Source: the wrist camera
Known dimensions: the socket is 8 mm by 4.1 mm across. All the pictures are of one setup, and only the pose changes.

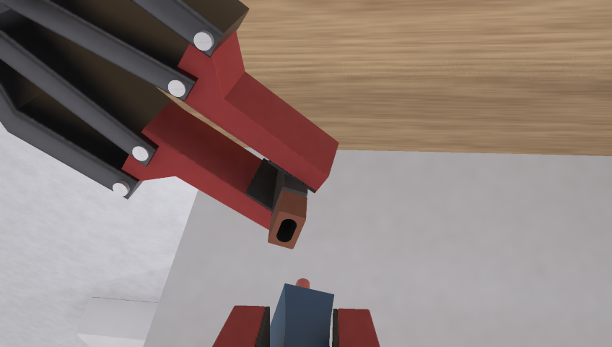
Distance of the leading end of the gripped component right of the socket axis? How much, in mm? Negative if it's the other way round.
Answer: 4.6
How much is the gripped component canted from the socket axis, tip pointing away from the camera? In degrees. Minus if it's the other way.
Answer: 5
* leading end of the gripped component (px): (300, 289)
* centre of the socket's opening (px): (286, 230)

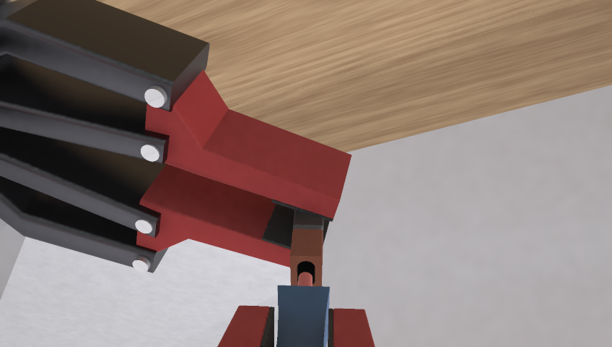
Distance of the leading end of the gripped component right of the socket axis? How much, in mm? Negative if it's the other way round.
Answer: 0.0
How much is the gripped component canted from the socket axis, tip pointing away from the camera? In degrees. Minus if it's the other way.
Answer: 0
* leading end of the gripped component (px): (305, 282)
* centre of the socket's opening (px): (306, 273)

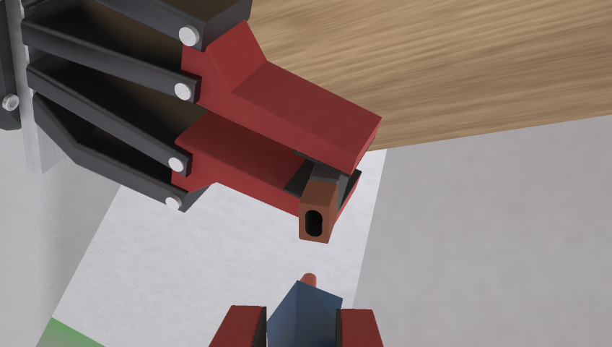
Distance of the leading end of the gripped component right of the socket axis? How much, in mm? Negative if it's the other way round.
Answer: 2.7
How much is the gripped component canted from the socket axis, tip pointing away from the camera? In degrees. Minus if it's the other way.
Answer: 3
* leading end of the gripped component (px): (305, 282)
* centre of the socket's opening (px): (313, 223)

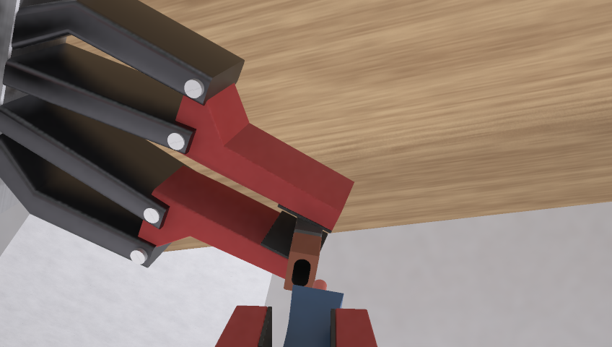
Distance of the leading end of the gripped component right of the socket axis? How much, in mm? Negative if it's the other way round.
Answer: 4.7
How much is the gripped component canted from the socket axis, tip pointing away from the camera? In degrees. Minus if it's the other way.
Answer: -5
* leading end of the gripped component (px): (319, 291)
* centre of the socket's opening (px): (301, 273)

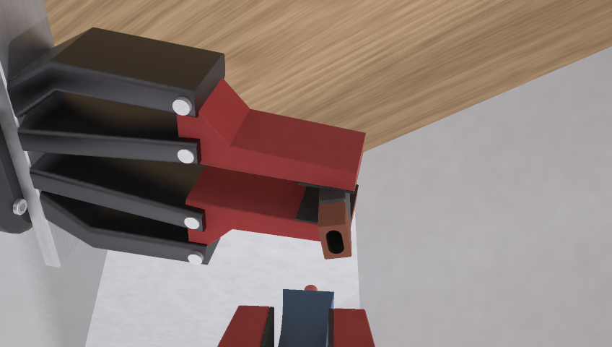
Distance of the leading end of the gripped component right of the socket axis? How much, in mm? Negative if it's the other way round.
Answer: -5.4
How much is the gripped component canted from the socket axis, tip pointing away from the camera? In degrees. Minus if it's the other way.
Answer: 12
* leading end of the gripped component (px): (310, 297)
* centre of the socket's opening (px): (335, 242)

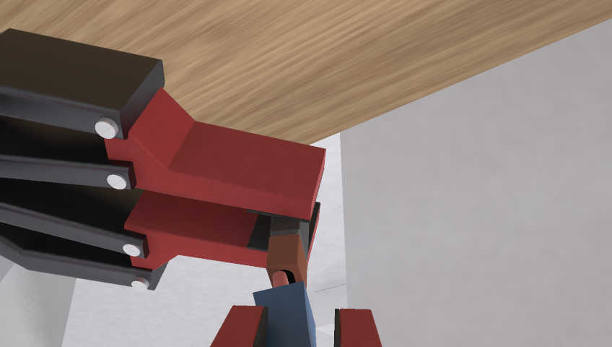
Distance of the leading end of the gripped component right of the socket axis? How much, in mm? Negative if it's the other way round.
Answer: -1.2
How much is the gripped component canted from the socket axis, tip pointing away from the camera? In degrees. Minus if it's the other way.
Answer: 3
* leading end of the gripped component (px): (281, 281)
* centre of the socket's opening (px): (286, 281)

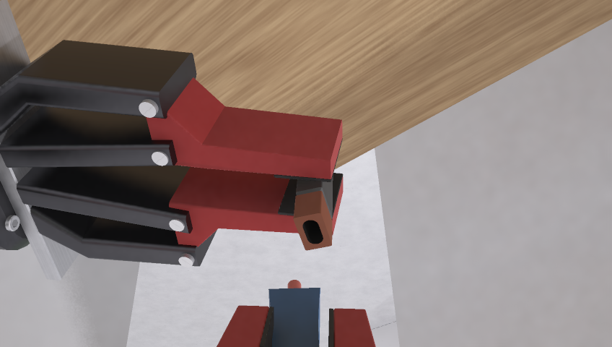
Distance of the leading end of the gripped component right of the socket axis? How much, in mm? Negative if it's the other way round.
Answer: -3.4
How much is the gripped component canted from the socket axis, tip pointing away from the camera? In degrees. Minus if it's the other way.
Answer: 8
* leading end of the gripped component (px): (294, 291)
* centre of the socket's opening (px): (313, 232)

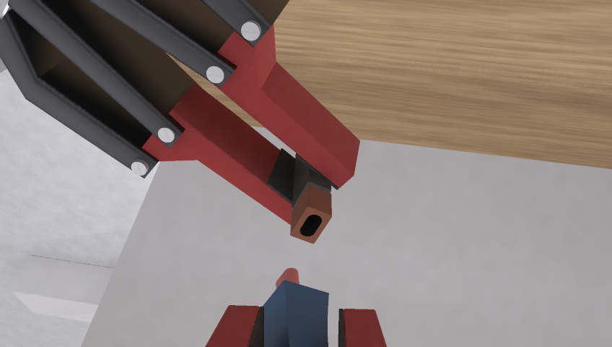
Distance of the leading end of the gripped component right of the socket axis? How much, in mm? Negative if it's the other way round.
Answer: -5.2
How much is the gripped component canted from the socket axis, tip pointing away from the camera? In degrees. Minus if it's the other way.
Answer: -4
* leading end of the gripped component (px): (286, 277)
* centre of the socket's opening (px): (310, 225)
